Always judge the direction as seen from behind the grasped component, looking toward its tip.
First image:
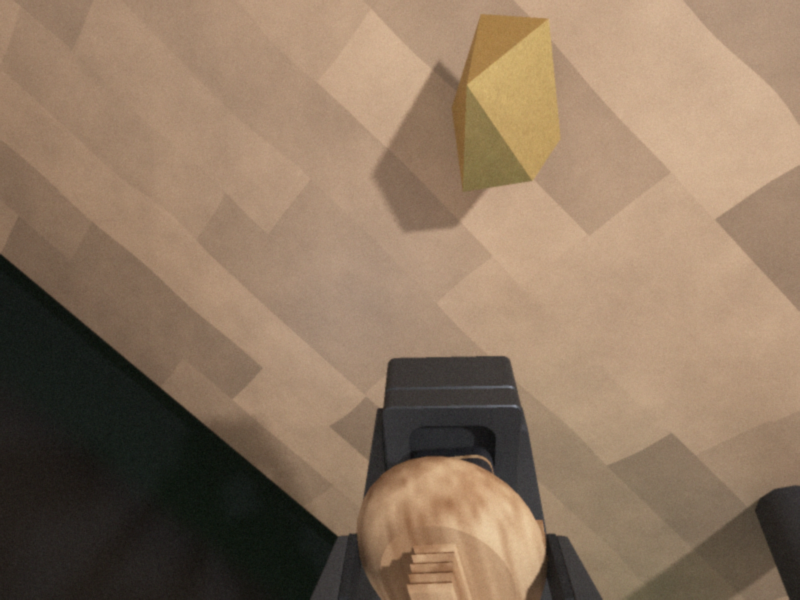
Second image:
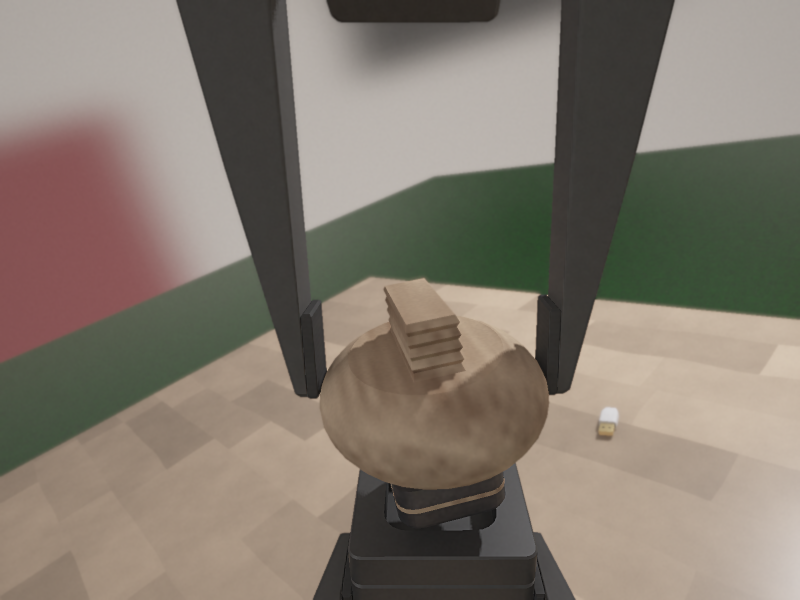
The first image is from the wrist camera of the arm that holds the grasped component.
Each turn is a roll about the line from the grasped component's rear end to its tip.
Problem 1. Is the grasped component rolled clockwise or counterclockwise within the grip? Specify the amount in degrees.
Counterclockwise, 12 degrees
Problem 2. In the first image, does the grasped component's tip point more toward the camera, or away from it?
Away
